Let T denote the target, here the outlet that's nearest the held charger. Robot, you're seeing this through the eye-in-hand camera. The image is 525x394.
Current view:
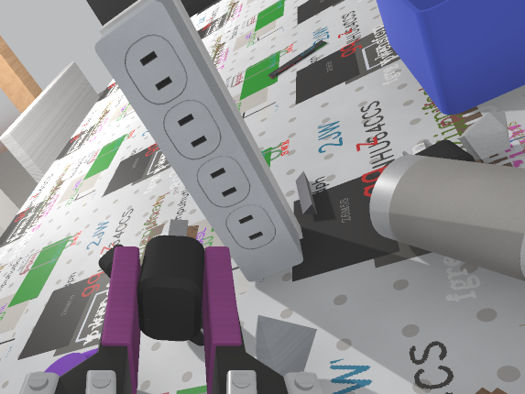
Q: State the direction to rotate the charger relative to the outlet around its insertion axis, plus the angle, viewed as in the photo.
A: counterclockwise, 32°
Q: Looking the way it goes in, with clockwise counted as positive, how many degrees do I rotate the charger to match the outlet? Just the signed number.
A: -32
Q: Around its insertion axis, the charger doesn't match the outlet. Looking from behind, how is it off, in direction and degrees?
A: Clockwise by 32°
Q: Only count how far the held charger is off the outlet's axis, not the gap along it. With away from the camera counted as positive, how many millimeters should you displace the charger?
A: -5 mm
